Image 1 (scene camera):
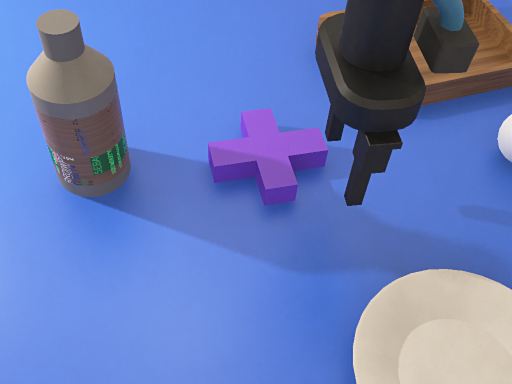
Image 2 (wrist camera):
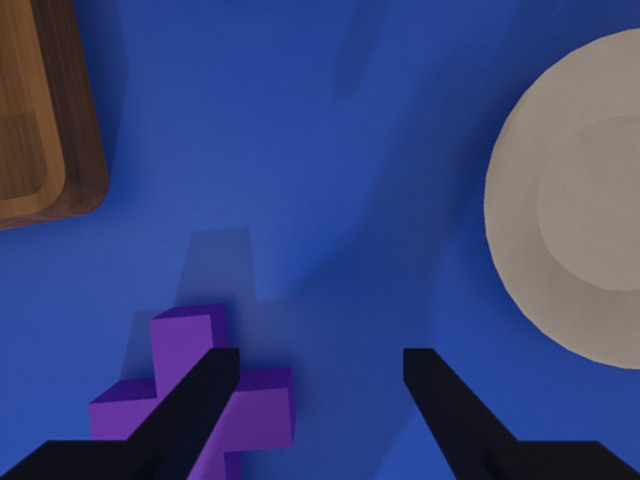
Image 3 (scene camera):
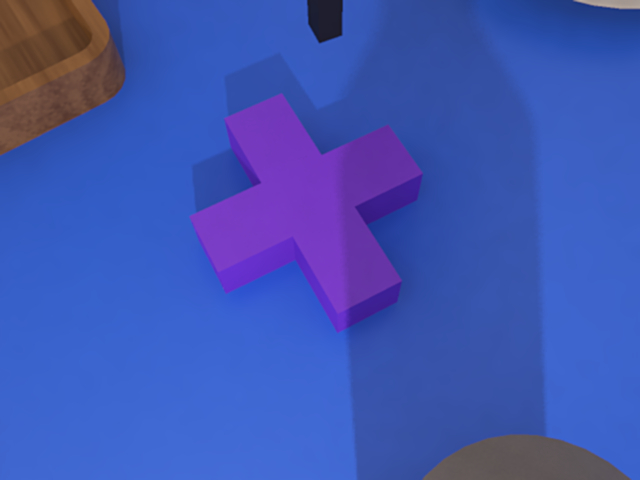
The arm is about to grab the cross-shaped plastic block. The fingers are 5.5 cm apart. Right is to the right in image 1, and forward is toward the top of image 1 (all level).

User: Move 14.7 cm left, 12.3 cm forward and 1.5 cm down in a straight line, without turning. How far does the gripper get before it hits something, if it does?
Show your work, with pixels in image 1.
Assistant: Path of the gripper's tip: (341, 168) to (167, 71)
Height above the table: 5.7 cm to 4.2 cm
Nothing is in the way.
Answer: All the way
